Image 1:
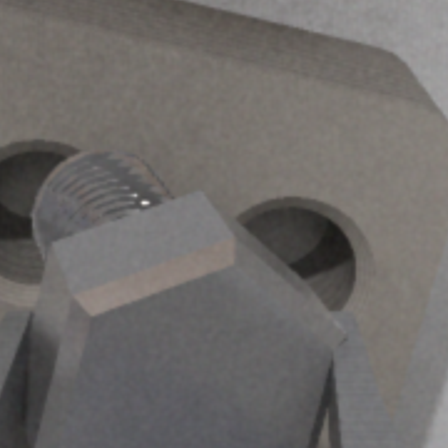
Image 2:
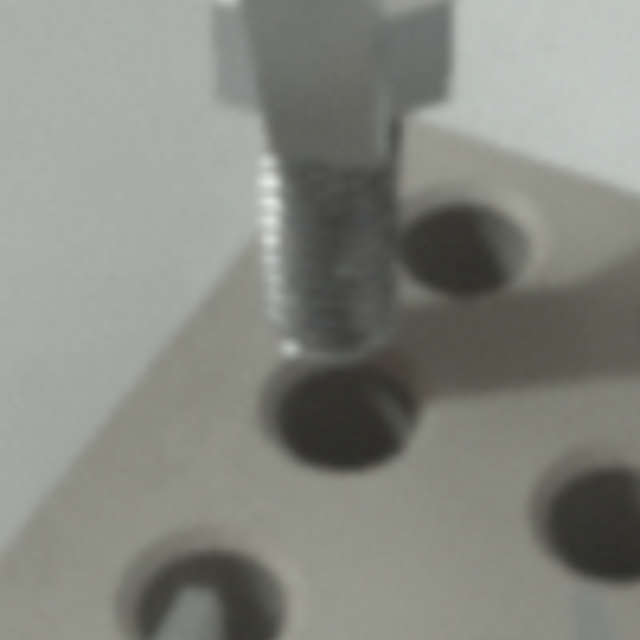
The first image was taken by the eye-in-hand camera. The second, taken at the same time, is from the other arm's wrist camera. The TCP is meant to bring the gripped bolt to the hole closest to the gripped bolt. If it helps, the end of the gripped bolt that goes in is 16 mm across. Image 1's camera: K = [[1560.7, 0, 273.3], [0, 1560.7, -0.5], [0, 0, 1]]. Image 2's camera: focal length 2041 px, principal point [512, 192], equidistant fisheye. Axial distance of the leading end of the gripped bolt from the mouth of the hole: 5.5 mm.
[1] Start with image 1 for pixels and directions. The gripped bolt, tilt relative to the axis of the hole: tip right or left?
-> Left
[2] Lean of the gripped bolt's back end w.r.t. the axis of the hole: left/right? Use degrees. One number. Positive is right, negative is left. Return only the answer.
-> 10
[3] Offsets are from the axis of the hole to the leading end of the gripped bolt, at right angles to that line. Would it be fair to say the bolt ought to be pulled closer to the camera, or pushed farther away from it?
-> pushed
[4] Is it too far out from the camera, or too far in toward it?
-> Too far in toward the camera, 4 mm.
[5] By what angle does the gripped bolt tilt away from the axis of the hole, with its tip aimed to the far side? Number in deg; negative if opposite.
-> 1
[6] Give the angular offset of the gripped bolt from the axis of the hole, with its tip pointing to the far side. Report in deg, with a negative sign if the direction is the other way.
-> 1
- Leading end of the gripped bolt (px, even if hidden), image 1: [100, 211]
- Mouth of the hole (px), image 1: [37, 224]
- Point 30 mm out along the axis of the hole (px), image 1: [24, 330]
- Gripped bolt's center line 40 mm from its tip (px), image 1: [174, 356]
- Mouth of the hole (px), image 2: [346, 406]
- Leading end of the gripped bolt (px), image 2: [331, 324]
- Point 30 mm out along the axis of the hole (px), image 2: [336, 224]
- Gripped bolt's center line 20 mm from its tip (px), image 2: [332, 183]
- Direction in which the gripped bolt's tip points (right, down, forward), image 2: [-0.05, 0.83, 0.56]
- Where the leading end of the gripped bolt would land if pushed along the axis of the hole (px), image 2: [333, 355]
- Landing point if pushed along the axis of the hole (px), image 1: [100, 195]
